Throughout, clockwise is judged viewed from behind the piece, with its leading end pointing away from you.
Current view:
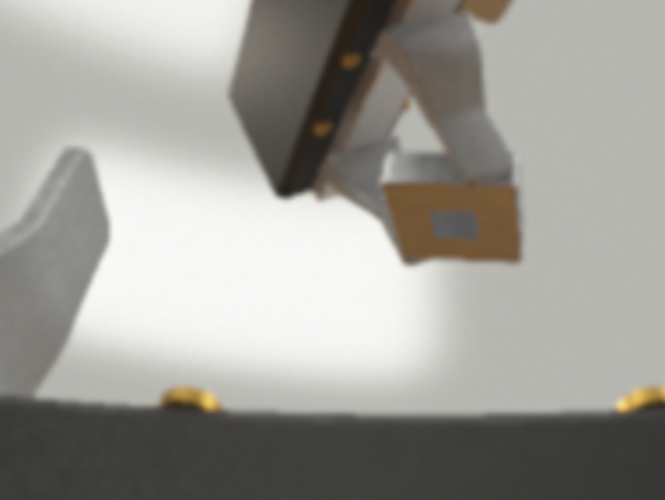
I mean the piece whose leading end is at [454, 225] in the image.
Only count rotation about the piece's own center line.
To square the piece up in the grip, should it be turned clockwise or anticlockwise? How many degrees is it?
anticlockwise, 28 degrees

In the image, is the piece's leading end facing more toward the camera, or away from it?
toward

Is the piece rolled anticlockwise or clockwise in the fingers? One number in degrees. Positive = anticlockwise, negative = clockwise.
-28
